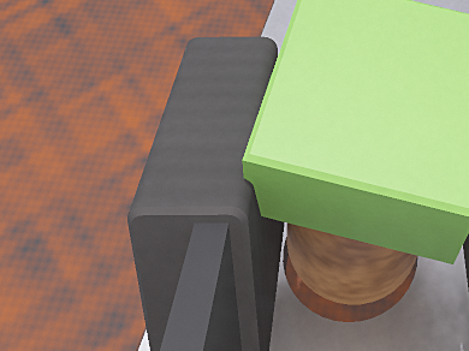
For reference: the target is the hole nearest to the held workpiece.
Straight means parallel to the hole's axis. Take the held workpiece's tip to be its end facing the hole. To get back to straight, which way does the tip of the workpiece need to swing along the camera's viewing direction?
Toward the camera

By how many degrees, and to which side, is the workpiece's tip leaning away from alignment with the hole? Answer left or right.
5 degrees, left

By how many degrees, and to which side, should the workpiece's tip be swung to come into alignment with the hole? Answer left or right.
5 degrees, right

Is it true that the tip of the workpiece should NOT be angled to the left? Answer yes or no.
yes
